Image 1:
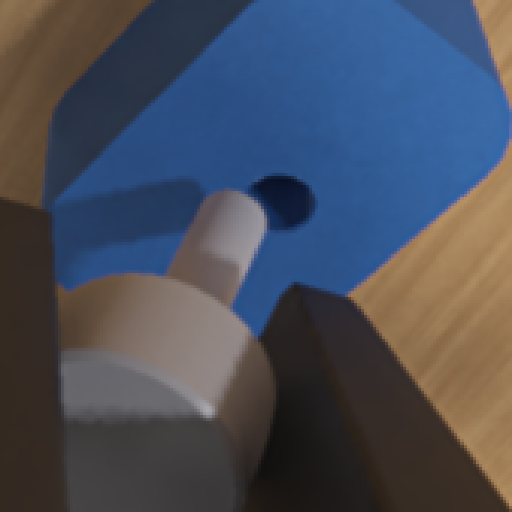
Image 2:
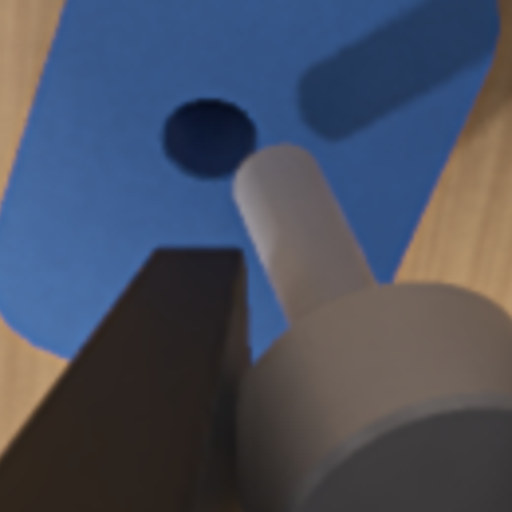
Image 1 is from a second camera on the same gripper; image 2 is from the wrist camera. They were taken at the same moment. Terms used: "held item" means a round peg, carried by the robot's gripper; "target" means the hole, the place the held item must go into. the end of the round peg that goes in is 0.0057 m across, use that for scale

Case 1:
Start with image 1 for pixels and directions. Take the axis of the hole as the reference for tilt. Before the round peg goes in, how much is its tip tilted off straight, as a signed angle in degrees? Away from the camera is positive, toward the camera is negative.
+9°
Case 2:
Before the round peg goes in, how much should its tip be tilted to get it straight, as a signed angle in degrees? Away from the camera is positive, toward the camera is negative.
-9°
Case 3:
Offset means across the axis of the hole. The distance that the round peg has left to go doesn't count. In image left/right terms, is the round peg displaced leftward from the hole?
Yes
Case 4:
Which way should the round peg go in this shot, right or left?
It should go right.
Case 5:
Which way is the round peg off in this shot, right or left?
It's off to the left.
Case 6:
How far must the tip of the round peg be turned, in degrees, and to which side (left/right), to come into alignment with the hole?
16 degrees, left
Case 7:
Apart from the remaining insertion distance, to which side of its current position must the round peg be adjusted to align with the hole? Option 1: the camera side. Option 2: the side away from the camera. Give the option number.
2
